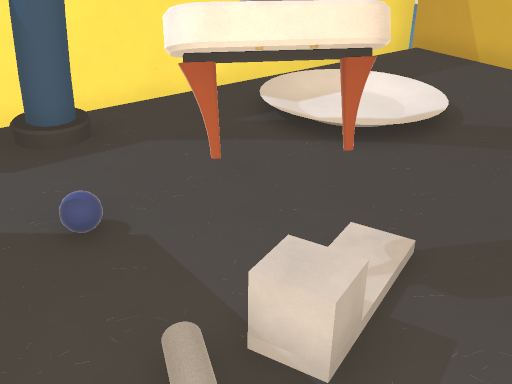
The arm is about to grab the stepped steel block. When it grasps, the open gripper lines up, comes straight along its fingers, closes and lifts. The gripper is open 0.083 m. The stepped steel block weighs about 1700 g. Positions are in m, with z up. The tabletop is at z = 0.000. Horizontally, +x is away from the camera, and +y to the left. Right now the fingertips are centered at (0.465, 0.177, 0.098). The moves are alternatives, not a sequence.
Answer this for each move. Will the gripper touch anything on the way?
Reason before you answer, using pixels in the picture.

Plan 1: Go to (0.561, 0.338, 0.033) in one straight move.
Path of the gripper's tip: (283, 154) to (88, 177)
Height above the table: 0.098 m to 0.033 m
Nothing is in the way.
Answer: No

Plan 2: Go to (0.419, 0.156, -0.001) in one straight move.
Path of the gripper's tip: (283, 154) to (313, 319)
Height above the table: 0.098 m to -0.001 m
After 0.097 m, a finger hits the stepped steel block at (372, 291).
Answer: Yes

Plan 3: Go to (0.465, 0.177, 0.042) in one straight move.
Path of the gripper's tip: (283, 154) to (280, 228)
Height above the table: 0.098 m to 0.042 m
Nothing is in the way.
Answer: No

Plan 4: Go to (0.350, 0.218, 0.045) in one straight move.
Path of the gripper's tip: (283, 154) to (209, 334)
Height above the table: 0.098 m to 0.045 m
After 0.103 m, a finger hits the stepped steel block at (307, 276).
Answer: Yes

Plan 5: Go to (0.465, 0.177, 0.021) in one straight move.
Path of the gripper's tip: (283, 154) to (279, 253)
Height above the table: 0.098 m to 0.021 m
Nothing is in the way.
Answer: No
